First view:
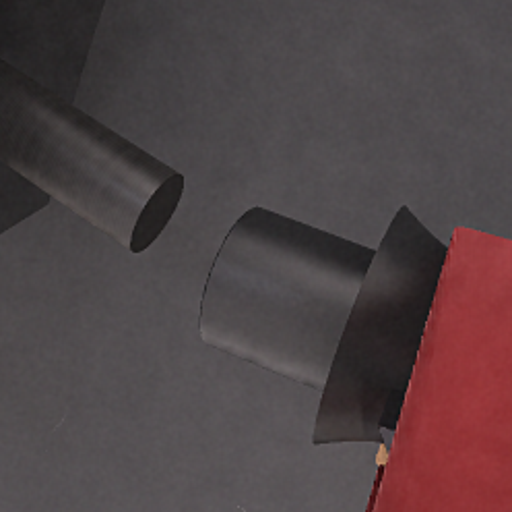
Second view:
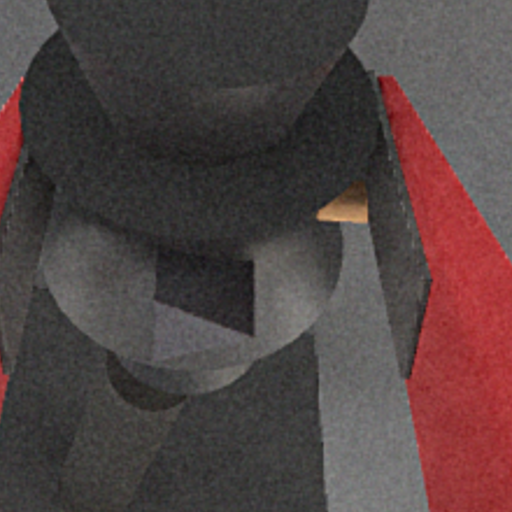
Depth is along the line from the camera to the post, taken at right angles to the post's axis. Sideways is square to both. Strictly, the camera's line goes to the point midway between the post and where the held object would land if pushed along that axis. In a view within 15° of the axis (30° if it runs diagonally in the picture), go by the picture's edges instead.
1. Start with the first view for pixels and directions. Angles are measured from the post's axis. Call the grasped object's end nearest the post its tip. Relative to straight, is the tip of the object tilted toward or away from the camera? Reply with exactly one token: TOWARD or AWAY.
AWAY
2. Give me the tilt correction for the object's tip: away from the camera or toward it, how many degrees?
Toward the camera, 7°
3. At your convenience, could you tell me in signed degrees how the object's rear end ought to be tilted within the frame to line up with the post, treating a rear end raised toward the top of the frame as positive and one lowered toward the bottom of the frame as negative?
-10°
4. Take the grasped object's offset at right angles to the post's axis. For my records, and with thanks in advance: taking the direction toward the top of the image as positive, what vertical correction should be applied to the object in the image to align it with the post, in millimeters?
+1.6 mm
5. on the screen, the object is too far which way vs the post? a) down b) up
a
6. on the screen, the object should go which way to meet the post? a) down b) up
b
